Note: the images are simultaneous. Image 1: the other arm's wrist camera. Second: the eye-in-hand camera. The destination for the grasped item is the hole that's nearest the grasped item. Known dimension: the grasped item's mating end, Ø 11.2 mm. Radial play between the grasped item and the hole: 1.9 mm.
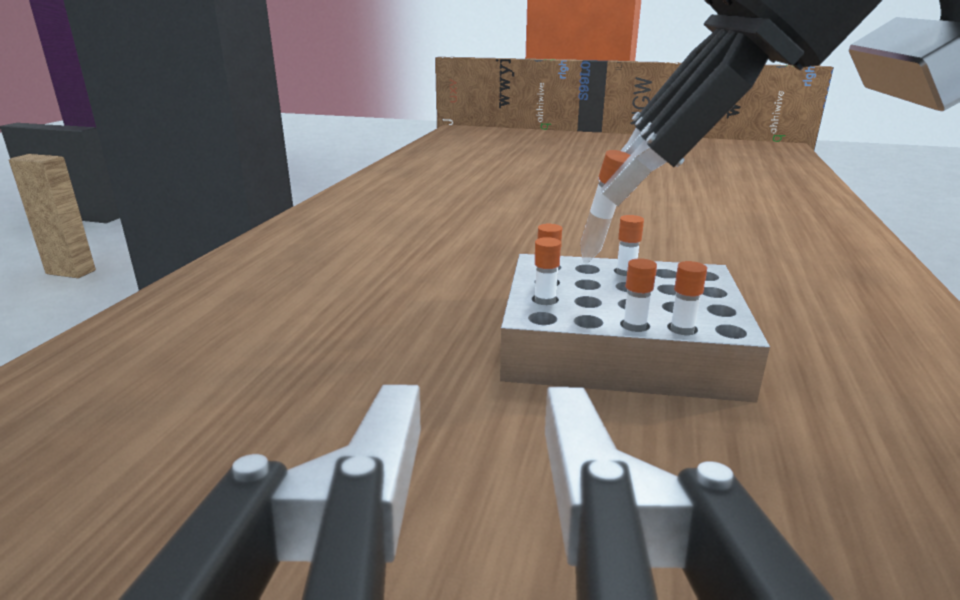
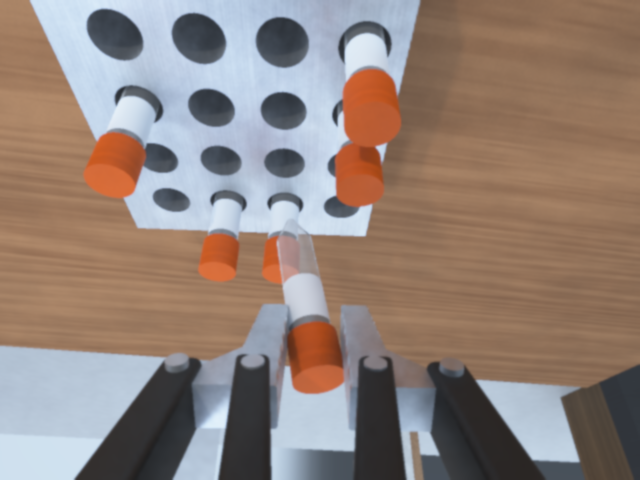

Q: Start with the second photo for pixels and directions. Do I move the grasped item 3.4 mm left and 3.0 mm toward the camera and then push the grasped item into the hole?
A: Not yet. Swing the grasped item's back end 9° left and 12° away from the camera, pivoting on its tip. Then make that move, and slide it straight in.
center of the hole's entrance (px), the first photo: (588, 301)
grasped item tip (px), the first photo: (585, 262)
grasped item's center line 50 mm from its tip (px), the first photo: (614, 174)
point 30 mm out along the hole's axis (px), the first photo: (592, 249)
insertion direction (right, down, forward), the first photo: [0.00, 0.90, 0.43]
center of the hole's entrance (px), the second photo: (284, 163)
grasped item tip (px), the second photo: (290, 221)
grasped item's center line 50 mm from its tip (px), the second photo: (313, 347)
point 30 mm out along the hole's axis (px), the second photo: (279, 229)
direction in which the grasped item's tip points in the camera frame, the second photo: [-0.15, -0.69, 0.71]
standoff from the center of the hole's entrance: 24.3 mm
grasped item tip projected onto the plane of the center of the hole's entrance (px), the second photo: (293, 170)
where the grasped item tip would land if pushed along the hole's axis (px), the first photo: (582, 304)
